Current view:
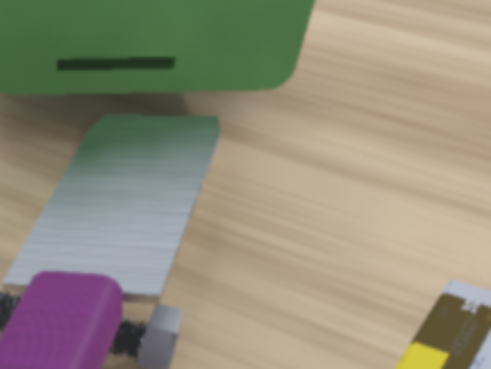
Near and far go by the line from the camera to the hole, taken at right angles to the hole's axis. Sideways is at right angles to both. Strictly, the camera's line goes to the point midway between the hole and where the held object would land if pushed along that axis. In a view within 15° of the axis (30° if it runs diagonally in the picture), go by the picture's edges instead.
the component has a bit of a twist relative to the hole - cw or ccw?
ccw
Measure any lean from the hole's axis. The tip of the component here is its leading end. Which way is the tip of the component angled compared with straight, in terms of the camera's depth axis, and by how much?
Away from the camera, 10°
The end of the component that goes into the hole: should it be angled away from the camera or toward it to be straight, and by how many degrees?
Toward the camera, 10°
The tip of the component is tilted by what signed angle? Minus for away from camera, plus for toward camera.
-10°
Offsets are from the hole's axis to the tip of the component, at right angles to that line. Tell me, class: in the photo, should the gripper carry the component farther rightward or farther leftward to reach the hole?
It should carry it farther leftward.
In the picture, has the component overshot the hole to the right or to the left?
It has overshot to the right.
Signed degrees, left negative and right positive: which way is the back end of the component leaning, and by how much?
-18°
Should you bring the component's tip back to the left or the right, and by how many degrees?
The left, 18°
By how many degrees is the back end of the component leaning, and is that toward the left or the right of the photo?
18°, toward the left.
